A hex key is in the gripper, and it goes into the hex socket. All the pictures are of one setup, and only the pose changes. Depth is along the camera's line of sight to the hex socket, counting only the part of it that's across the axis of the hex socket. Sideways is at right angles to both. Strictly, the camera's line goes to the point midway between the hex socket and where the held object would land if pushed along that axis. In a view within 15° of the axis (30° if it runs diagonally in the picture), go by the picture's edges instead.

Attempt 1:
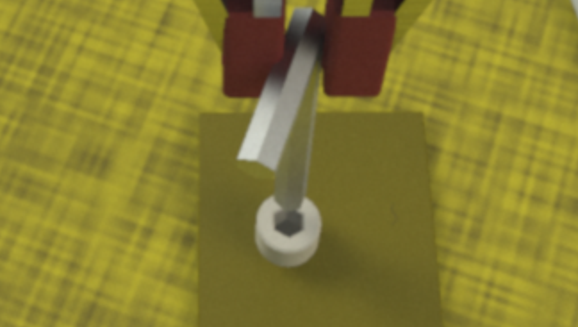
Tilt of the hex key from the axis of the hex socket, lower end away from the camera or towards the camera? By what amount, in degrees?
0 degrees
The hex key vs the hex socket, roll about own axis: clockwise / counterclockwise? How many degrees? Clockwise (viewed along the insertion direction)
Clockwise, 20 degrees

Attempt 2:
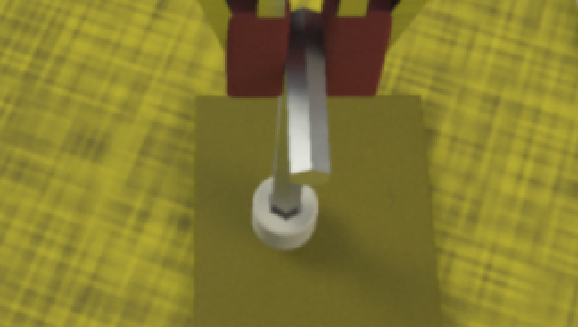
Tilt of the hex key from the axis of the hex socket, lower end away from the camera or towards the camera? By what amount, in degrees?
0 degrees
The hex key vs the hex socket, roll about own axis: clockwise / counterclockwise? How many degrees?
0 degrees

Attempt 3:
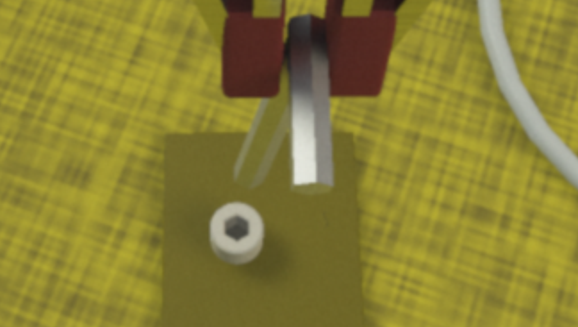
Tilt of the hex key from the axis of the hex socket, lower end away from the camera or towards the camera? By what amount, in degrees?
Away, 2 degrees
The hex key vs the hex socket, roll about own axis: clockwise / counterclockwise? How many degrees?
0 degrees

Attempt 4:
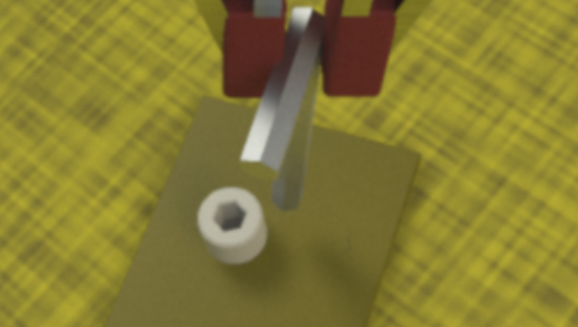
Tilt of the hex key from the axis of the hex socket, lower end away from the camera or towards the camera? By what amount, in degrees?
Away, 5 degrees
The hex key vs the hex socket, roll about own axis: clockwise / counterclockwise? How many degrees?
Counterclockwise, 2 degrees

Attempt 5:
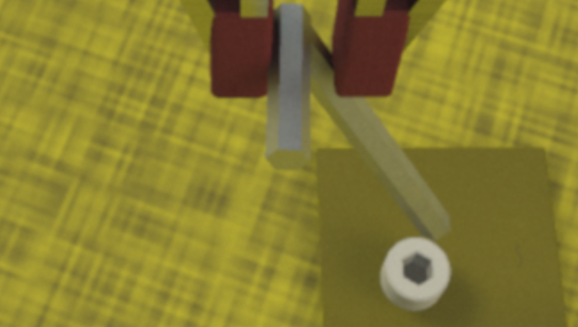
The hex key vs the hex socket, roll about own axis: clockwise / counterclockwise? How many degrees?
0 degrees

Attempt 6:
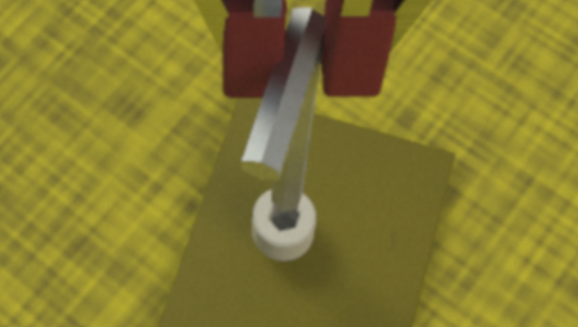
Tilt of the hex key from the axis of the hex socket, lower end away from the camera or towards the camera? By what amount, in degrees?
0 degrees
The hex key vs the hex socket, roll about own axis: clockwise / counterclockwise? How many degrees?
0 degrees

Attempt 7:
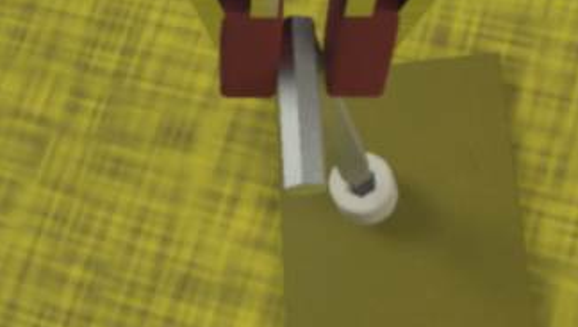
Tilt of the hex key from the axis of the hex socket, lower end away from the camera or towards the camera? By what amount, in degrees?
0 degrees
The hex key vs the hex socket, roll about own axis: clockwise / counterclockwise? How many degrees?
0 degrees

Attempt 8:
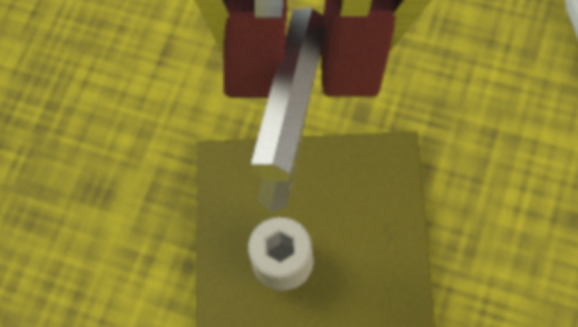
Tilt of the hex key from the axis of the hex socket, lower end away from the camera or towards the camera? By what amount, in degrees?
Away, 1 degree
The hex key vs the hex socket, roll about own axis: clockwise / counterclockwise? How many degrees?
Clockwise, 15 degrees
